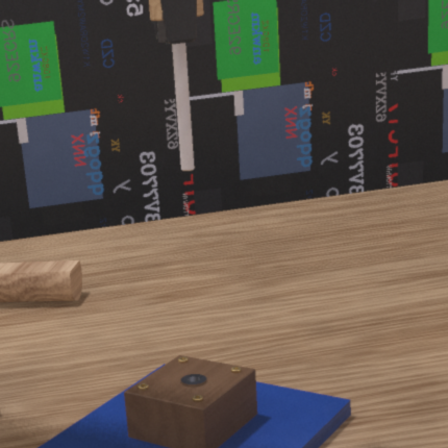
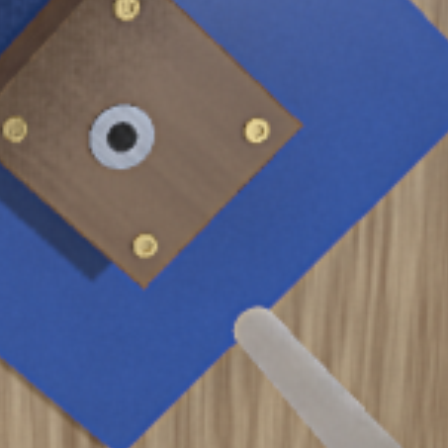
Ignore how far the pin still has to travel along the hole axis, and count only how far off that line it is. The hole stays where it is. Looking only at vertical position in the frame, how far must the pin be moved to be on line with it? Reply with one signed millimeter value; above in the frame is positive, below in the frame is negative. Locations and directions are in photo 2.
+3.1 mm
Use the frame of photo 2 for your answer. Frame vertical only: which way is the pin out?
Toward the bottom
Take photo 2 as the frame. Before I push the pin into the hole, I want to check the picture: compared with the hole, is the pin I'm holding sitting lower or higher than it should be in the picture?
lower
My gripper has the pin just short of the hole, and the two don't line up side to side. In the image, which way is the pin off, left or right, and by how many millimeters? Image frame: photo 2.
Left, 3.0 mm
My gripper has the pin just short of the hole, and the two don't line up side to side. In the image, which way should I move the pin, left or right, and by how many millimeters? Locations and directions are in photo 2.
Right, 3.0 mm
